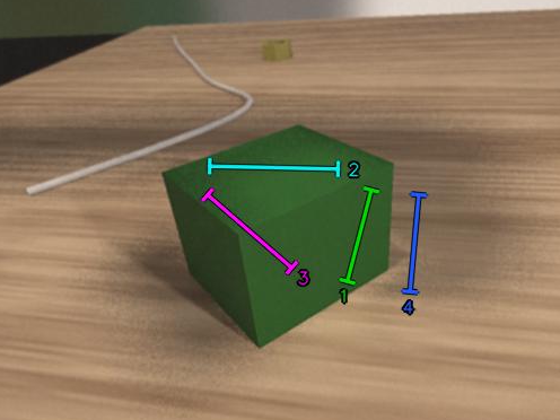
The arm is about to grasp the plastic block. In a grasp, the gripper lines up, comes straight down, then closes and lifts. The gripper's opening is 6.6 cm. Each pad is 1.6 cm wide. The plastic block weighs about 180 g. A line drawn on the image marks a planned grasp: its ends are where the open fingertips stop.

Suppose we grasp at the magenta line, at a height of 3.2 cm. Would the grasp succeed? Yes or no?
Yes
